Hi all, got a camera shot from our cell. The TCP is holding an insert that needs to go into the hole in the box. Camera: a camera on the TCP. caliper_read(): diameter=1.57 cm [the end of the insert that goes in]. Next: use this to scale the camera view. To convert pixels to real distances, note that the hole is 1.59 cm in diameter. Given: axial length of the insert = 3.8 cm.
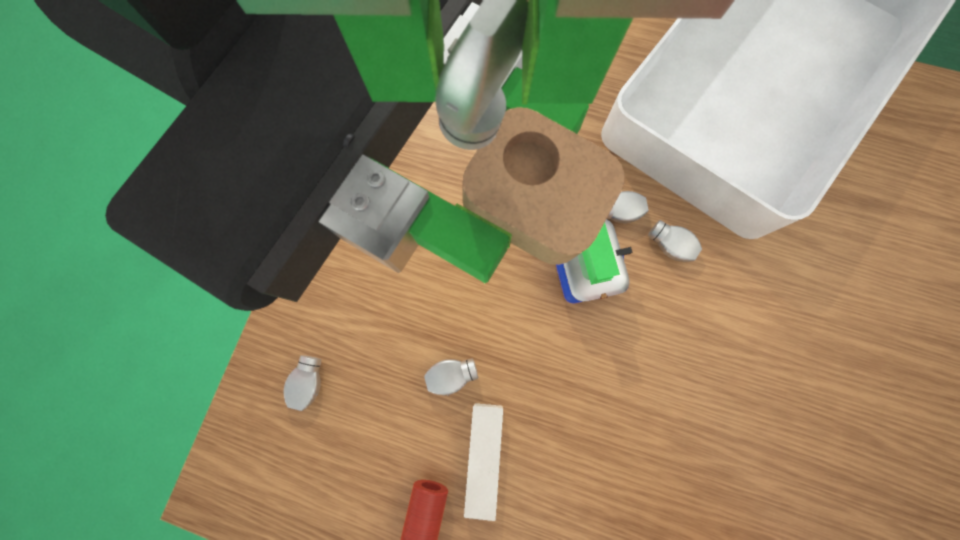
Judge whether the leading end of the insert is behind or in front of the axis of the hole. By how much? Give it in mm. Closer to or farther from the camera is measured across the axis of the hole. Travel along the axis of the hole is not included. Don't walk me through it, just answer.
Behind, 2.1 mm

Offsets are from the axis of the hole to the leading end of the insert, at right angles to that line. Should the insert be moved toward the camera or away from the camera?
toward the camera
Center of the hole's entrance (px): (531,158)
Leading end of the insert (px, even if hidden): (468,122)
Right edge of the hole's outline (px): (559,163)
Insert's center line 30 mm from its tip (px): (488,40)
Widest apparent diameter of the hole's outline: 57 px
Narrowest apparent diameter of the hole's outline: 53 px
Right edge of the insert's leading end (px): (496,129)
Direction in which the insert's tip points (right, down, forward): [-0.15, 0.16, 0.98]
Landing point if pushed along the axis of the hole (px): (468,138)
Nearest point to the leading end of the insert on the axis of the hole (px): (536,144)
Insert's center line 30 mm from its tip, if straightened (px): (470,38)
